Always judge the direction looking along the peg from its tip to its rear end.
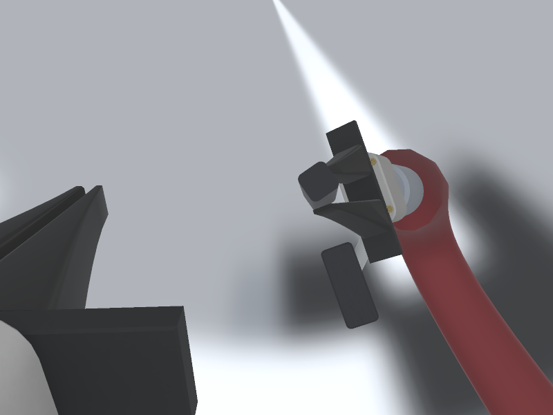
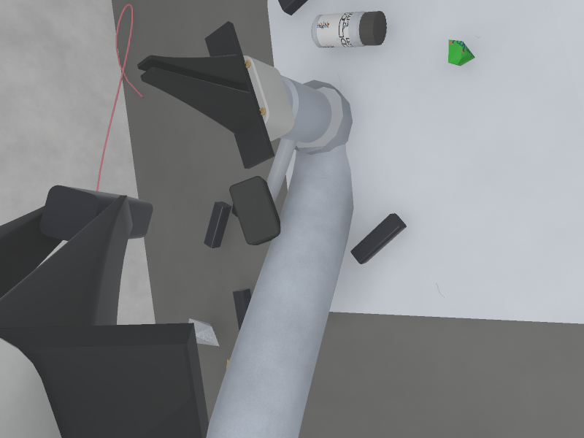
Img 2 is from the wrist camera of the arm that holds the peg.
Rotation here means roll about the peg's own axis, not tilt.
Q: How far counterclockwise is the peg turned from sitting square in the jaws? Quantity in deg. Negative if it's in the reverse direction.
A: 17
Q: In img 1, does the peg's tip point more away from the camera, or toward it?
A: toward
